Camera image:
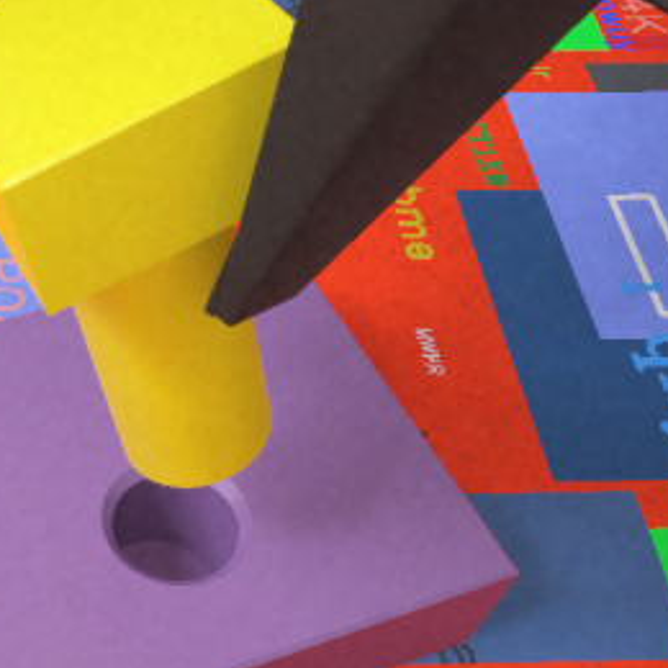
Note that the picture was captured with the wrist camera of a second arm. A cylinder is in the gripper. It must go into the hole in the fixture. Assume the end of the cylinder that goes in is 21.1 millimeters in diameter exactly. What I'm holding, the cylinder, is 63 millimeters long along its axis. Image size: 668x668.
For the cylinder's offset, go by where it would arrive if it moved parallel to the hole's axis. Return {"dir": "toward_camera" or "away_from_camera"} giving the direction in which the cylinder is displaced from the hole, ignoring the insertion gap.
{"dir": "toward_camera"}

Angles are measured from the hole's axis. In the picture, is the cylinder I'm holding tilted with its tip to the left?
No

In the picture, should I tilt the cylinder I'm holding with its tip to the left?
Yes
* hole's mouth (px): (177, 520)
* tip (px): (195, 427)
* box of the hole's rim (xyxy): [113, 467, 241, 575]
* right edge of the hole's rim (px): (240, 536)
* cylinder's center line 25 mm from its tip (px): (161, 302)
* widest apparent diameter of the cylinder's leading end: 151 px
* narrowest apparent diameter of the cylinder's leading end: 113 px
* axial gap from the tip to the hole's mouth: 31.2 mm
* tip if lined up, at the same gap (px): (209, 402)
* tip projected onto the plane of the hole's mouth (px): (165, 542)
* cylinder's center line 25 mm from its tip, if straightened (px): (228, 304)
